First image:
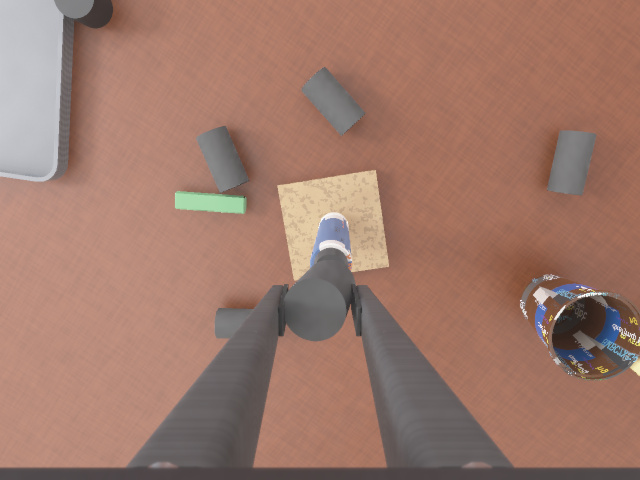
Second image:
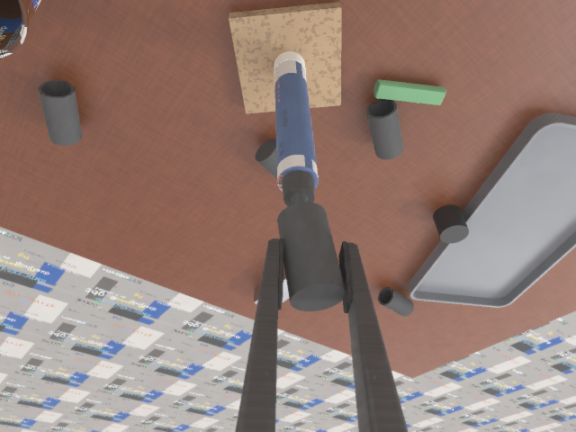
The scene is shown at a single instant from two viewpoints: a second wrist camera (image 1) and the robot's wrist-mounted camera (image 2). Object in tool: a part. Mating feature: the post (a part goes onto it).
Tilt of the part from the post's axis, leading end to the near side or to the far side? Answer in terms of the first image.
Far side
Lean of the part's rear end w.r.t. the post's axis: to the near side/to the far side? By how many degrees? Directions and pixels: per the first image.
Near side, 3.4 degrees
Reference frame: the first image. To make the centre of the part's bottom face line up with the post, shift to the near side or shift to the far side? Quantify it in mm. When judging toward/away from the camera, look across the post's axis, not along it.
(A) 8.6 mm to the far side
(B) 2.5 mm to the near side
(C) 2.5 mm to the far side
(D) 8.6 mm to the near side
B
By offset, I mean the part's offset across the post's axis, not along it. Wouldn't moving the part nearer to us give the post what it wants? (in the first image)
Yes
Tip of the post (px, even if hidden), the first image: [330, 274]
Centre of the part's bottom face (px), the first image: [329, 285]
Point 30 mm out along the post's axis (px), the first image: [328, 299]
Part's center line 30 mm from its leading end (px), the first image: [316, 306]
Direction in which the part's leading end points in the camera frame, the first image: [0.15, -0.12, 0.98]
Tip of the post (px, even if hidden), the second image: [299, 210]
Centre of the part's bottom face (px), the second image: [301, 217]
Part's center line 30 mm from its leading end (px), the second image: [316, 288]
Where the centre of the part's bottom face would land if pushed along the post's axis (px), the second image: [300, 205]
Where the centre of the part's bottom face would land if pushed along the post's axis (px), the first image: [329, 280]
